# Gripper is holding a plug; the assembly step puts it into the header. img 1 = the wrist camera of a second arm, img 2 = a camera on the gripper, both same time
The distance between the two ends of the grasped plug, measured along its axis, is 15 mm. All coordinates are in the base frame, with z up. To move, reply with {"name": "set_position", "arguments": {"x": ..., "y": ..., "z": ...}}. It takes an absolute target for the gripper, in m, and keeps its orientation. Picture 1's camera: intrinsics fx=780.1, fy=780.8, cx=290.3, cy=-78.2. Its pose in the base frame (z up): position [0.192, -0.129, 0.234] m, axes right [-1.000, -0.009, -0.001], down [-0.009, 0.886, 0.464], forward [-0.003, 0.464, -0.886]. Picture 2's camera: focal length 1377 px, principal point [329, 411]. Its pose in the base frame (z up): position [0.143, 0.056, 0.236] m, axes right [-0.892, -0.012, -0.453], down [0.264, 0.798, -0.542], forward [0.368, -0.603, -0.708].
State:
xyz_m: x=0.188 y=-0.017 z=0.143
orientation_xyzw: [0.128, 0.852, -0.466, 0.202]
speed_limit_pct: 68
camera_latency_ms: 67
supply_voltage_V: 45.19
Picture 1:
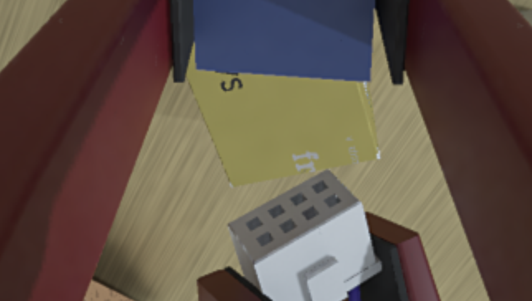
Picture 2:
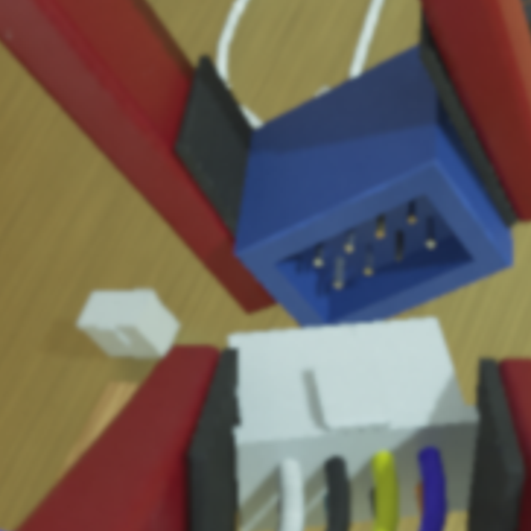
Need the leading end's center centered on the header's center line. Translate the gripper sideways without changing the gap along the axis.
{"name": "set_position", "arguments": {"x": 0.189, "y": -0.016, "z": 0.134}}
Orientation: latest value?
[0.128, 0.852, -0.466, 0.202]
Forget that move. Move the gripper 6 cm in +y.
{"name": "set_position", "arguments": {"x": 0.188, "y": 0.043, "z": 0.143}}
